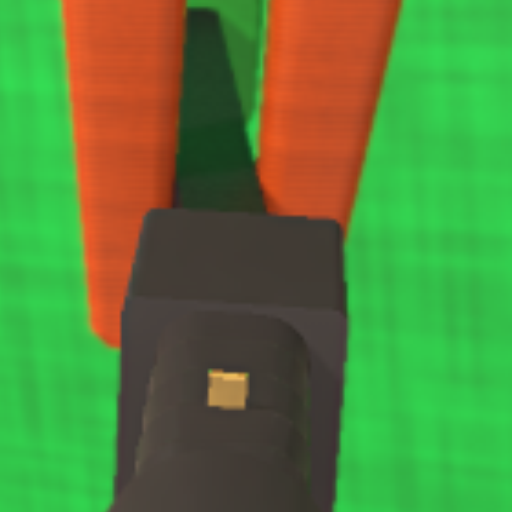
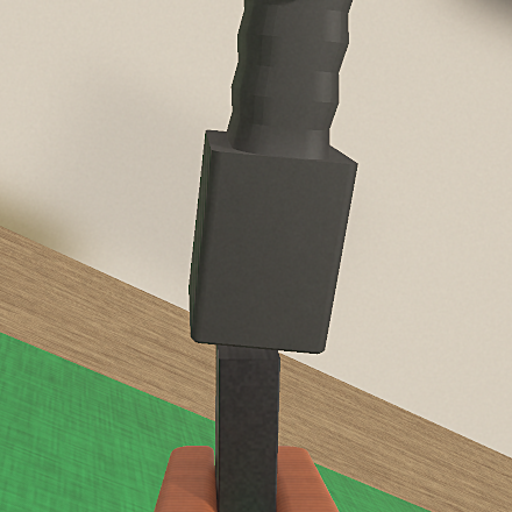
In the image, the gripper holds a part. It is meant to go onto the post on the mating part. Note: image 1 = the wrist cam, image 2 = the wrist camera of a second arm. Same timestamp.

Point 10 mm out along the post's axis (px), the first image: (244, 417)

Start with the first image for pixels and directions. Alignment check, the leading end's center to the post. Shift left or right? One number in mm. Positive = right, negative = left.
-0.4

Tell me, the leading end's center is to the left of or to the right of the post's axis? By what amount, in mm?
0.4 mm right
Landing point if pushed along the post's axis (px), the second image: (249, 351)
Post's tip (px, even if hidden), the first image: (231, 341)
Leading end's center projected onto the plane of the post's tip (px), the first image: (232, 307)
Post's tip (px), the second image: (246, 343)
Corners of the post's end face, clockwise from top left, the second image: (215, 328), (270, 328), (280, 359), (218, 359)
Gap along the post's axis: 3.2 mm

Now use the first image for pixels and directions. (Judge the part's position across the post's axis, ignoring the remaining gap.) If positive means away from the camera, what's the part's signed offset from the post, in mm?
-2.2 mm

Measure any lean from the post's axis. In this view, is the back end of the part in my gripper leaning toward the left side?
Yes

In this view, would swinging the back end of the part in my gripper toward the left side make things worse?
Yes
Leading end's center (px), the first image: (236, 329)
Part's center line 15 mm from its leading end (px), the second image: (272, 155)

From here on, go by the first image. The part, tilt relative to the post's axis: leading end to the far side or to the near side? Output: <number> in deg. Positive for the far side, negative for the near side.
+5.2
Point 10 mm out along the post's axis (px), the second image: (247, 241)
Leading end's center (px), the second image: (250, 318)

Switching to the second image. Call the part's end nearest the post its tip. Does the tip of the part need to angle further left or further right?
Further right

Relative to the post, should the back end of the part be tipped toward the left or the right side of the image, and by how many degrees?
Toward the left side, 6.5 degrees

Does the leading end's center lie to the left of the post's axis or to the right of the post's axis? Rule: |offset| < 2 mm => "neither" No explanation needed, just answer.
neither
